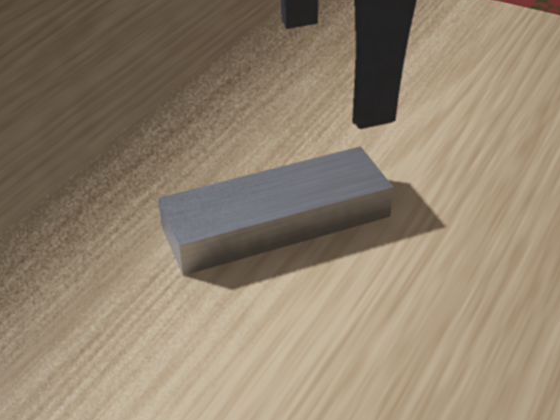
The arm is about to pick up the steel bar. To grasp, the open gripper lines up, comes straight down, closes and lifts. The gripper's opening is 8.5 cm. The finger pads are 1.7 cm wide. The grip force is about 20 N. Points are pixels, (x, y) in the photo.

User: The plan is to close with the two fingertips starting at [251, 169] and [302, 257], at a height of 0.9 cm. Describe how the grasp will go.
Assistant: It's held firmly, and lifts cleanly.
